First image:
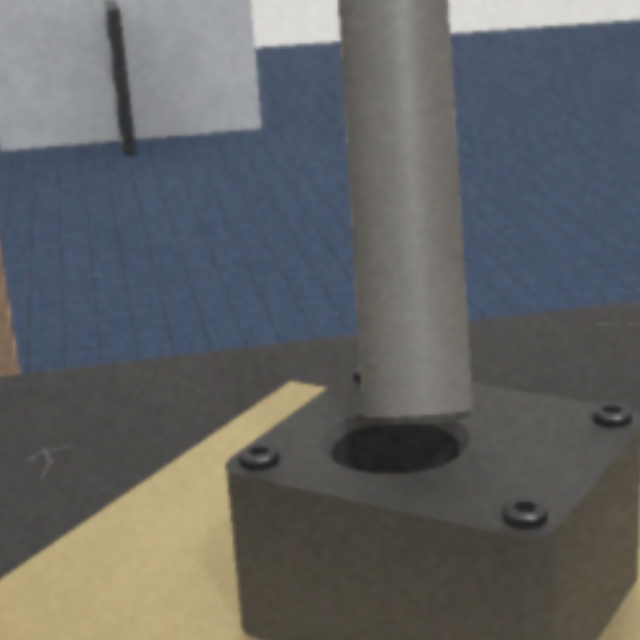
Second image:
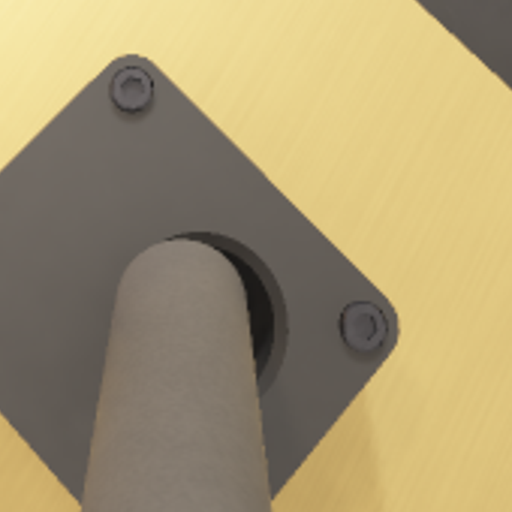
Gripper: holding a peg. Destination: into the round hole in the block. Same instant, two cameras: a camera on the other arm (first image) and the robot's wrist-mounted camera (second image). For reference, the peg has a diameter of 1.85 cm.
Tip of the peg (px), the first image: (418, 420)
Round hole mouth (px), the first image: (395, 440)
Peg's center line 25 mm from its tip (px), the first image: (409, 272)
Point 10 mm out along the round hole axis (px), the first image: (393, 386)
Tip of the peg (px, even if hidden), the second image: (181, 301)
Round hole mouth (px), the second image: (201, 325)
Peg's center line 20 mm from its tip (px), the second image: (179, 365)
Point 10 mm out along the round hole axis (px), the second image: (207, 327)
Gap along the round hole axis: 4.4 mm
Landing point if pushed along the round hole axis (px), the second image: (178, 301)
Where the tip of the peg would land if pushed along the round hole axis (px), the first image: (419, 444)
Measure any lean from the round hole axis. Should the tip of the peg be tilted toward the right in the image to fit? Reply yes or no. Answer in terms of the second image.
no
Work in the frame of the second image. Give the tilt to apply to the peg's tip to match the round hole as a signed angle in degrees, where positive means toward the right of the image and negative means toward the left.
-4.6°
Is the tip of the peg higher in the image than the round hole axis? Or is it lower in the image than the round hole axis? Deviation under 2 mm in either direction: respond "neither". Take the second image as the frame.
Higher
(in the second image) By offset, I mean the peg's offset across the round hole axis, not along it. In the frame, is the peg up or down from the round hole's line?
It's up from the line in the frame.
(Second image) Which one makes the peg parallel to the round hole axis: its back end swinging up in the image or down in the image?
Up
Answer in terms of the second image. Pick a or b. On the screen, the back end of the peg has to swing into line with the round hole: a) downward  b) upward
b
